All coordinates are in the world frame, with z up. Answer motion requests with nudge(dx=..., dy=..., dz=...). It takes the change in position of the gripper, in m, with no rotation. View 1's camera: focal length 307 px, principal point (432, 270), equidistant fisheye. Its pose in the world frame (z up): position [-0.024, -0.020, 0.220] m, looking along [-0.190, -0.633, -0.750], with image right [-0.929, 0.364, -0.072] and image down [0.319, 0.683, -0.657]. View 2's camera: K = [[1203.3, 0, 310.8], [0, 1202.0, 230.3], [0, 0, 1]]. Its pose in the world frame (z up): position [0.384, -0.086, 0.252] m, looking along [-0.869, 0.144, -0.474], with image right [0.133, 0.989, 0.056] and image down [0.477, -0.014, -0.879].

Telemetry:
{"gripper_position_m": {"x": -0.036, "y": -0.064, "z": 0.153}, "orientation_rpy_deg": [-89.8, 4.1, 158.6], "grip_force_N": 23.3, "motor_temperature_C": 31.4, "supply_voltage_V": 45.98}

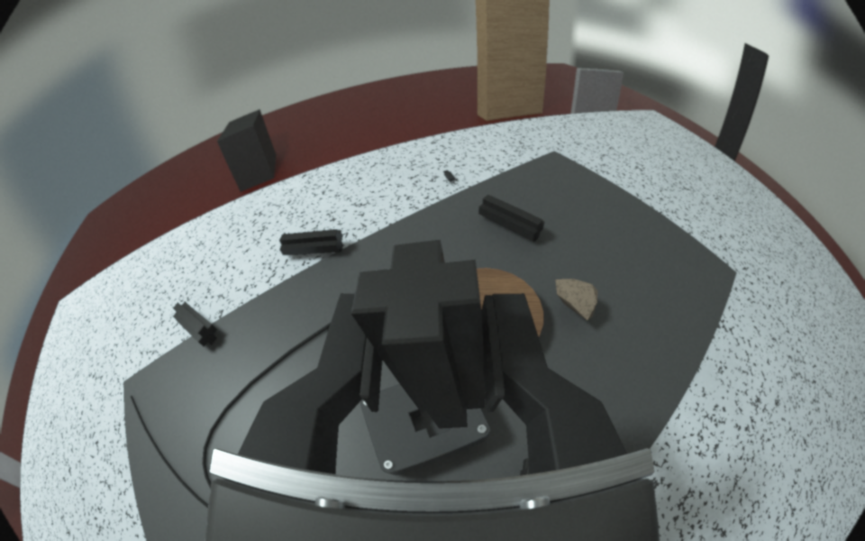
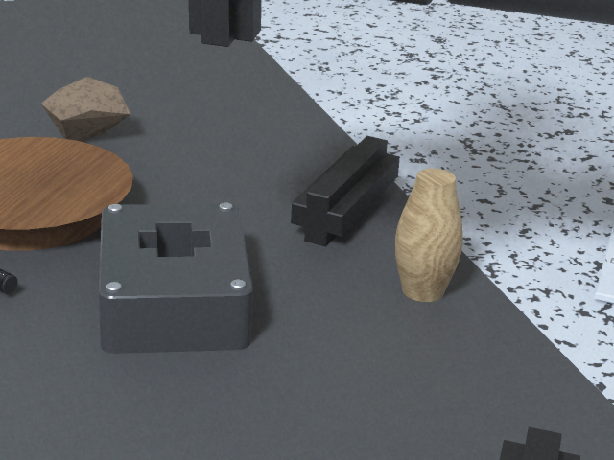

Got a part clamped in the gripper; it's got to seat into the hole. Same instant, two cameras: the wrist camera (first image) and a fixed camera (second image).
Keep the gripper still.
nudge(dx=0.000, dy=0.000, dz=0.000)
